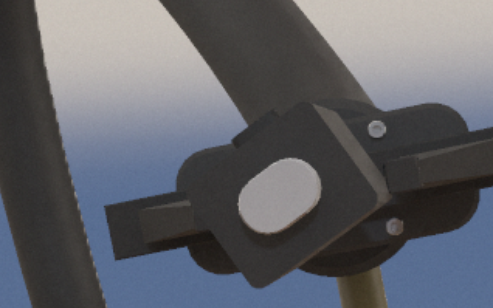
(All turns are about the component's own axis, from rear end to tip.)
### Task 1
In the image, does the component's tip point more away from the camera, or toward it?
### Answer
Toward
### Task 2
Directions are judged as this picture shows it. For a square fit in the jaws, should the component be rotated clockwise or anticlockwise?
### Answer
Clockwise
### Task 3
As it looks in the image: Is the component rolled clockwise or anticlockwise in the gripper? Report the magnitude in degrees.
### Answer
25 degrees anticlockwise
